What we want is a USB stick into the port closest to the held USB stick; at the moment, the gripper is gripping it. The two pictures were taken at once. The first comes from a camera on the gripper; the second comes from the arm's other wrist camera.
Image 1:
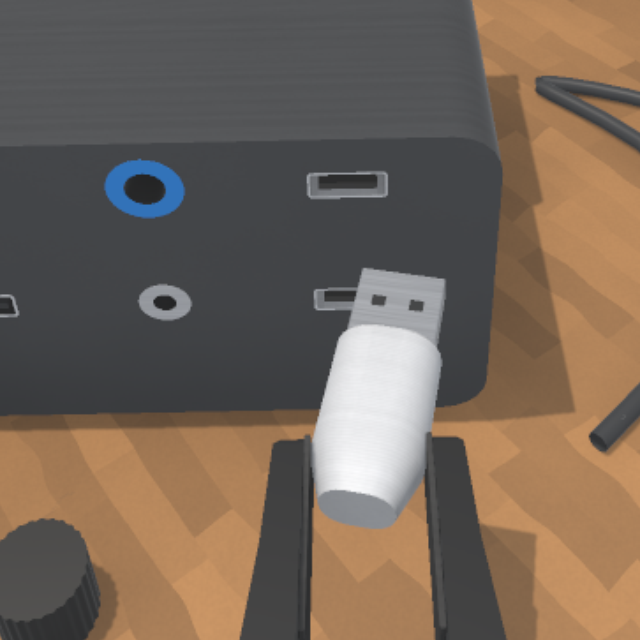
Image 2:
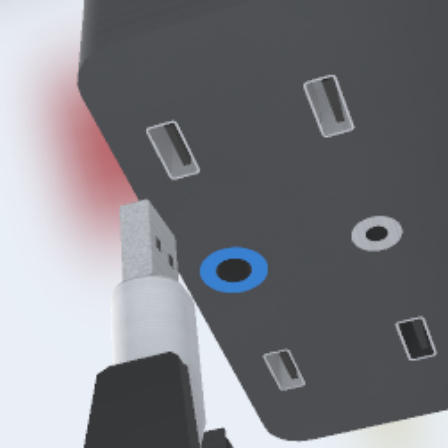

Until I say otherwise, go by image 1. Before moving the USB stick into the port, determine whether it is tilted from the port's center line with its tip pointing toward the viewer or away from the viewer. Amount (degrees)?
1° away
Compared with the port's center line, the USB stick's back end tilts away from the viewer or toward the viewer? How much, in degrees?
1° toward
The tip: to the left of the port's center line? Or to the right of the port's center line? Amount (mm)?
8.1 mm right
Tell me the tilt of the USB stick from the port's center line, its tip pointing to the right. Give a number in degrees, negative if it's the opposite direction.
+12
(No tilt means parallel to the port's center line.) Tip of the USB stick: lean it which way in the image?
Left
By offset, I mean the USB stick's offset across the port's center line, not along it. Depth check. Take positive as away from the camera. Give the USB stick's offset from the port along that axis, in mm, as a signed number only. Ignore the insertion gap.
-1.5
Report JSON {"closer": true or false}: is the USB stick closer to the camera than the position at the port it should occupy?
{"closer": true}
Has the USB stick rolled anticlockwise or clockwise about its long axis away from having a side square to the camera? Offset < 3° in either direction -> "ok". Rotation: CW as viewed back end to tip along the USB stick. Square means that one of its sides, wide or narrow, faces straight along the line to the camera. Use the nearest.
Anticlockwise
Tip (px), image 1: [403, 283]
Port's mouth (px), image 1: [347, 185]
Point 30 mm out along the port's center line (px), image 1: [348, 337]
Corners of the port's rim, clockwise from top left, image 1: [309, 175], [385, 173], [385, 194], [310, 196]
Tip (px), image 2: [147, 221]
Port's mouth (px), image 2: [173, 150]
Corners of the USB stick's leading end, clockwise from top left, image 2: [118, 205], [147, 197], [175, 236], [147, 243]
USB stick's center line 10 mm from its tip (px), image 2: [151, 283]
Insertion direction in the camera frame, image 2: [-0.01, -0.55, 0.83]
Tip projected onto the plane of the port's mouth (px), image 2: [147, 120]
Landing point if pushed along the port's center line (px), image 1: [397, 176]
